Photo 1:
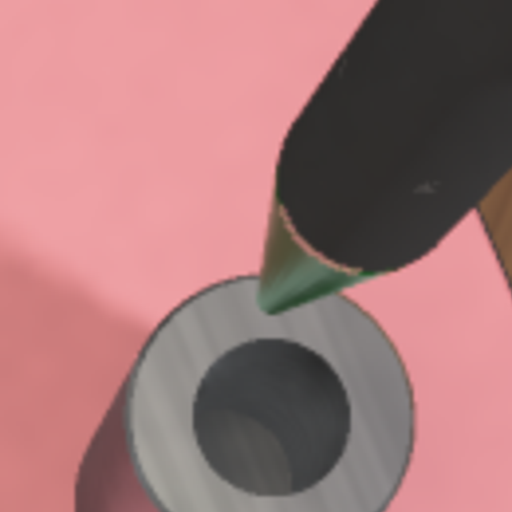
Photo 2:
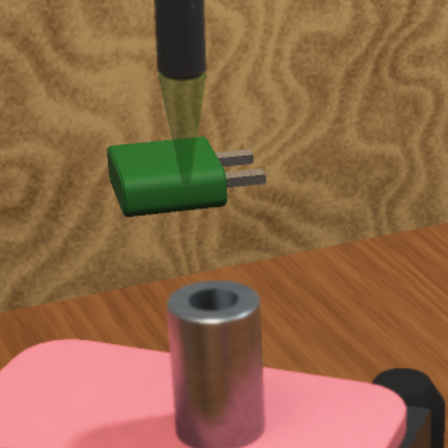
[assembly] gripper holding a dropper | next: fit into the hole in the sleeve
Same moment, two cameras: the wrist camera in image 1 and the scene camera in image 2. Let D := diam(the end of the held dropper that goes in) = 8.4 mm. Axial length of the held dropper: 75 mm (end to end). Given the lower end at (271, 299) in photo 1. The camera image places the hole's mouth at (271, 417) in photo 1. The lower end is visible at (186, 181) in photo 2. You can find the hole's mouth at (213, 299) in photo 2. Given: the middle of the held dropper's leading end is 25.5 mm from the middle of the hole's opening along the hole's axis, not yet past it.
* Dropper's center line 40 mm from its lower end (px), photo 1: (491, 29)
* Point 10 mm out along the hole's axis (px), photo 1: (302, 380)
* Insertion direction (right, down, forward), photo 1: [-0.06, 0.03, 1.00]
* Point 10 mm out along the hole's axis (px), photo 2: (210, 252)
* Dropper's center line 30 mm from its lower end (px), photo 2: (179, 19)
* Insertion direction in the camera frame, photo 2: [-0.02, 0.88, 0.47]
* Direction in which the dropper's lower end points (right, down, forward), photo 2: [-0.03, 0.90, 0.44]
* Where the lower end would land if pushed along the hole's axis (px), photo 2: (194, 306)
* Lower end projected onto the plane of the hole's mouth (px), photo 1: (198, 405)
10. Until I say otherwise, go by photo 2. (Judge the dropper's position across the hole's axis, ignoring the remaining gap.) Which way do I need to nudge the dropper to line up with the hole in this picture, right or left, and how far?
Right, 3.7 mm
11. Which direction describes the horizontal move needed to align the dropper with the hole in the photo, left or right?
Right
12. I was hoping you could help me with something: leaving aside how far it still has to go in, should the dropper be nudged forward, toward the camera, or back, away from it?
back
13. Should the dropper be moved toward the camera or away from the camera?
away from the camera
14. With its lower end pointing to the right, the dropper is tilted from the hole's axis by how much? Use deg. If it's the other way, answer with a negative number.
-1
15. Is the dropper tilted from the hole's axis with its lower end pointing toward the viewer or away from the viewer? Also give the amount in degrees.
Toward, 2°
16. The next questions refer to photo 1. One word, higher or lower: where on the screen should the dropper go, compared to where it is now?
lower
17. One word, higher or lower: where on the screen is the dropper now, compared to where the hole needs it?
higher
